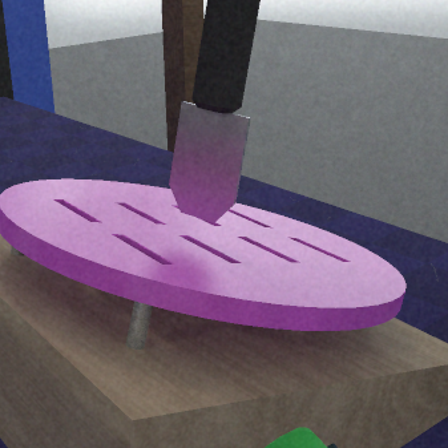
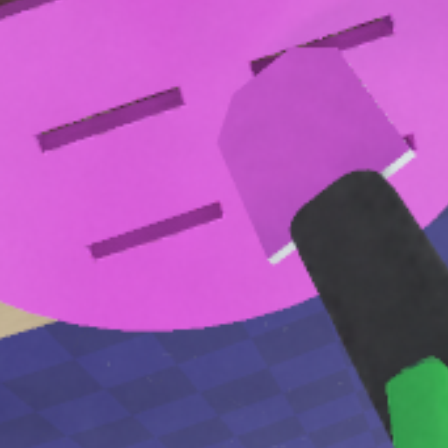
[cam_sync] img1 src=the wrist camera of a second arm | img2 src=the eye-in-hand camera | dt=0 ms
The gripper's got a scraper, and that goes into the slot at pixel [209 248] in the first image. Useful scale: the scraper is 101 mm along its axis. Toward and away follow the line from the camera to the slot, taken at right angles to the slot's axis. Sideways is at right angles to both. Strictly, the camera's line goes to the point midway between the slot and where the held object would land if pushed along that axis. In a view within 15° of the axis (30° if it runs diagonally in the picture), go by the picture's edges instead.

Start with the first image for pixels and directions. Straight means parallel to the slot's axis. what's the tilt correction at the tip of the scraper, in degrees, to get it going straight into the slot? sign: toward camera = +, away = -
+6°
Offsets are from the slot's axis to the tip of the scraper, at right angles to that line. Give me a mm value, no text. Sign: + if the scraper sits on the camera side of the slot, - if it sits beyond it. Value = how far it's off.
-10.9
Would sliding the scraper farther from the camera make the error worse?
Yes
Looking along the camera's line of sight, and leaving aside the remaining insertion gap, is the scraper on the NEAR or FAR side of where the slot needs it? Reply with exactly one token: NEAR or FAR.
FAR
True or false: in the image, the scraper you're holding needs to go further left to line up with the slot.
False
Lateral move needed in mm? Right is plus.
5.7 mm
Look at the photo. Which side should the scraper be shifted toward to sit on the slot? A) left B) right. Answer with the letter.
B
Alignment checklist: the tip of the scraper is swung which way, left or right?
right
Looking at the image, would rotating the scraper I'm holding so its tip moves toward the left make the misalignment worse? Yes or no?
No
